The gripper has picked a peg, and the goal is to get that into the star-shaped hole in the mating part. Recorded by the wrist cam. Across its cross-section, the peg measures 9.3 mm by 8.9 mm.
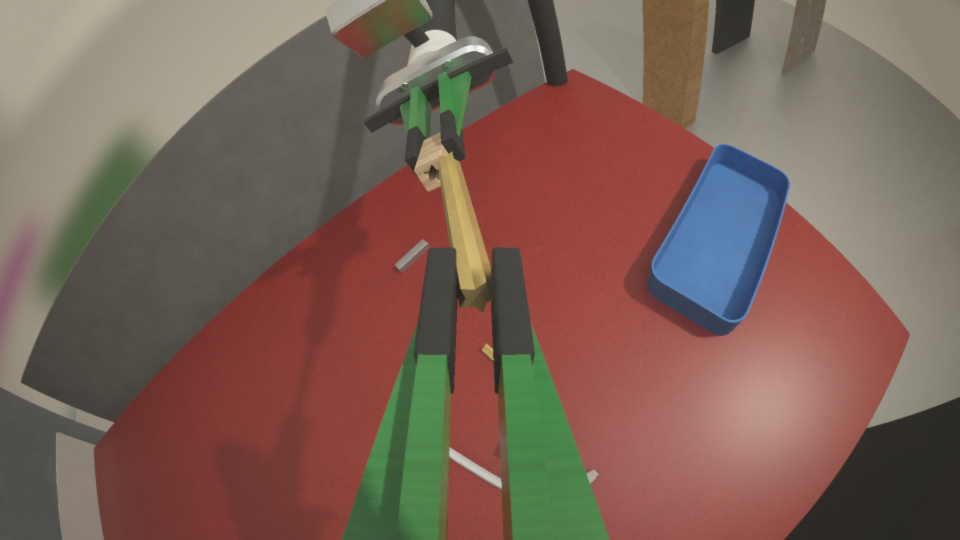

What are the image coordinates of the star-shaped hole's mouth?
x=433, y=174
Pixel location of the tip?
x=447, y=161
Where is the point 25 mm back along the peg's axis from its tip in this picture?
x=453, y=185
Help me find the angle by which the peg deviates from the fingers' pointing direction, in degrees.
9 deg
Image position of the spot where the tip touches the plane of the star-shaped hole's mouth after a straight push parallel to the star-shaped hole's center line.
x=449, y=151
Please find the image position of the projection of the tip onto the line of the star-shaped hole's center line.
x=431, y=186
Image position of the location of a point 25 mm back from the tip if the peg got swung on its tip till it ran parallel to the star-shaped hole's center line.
x=443, y=190
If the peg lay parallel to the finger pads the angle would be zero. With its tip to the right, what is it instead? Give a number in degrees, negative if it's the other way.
-8
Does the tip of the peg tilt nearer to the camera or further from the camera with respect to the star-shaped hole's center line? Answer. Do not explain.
Further
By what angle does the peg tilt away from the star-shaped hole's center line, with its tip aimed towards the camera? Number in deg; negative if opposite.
-5
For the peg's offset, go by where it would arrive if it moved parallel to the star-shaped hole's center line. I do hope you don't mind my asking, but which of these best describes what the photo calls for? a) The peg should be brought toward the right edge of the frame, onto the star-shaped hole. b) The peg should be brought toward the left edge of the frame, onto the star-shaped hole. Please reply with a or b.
b
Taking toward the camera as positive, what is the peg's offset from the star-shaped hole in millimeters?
13 mm
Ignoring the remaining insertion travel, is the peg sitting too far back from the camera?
No.
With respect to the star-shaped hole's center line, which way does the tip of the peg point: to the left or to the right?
Left
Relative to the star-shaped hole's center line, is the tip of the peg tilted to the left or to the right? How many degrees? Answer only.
Left, 7 deg
